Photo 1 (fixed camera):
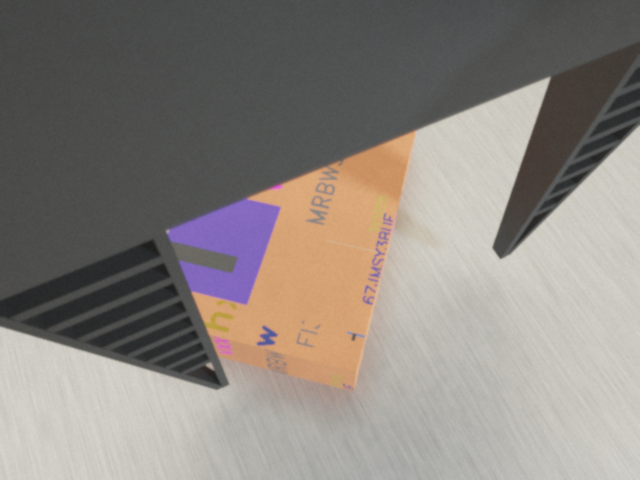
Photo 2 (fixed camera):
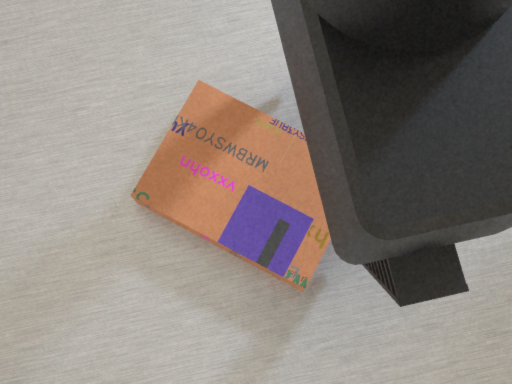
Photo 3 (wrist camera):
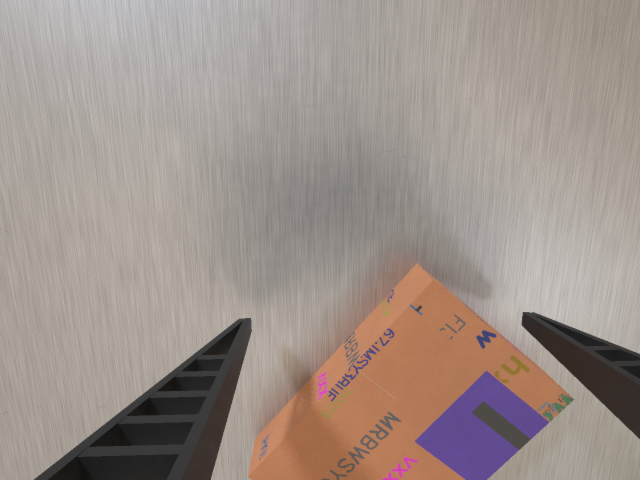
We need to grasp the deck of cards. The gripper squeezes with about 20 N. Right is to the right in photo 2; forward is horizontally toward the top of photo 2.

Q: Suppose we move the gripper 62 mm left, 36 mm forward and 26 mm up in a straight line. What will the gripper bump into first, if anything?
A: The deck of cards
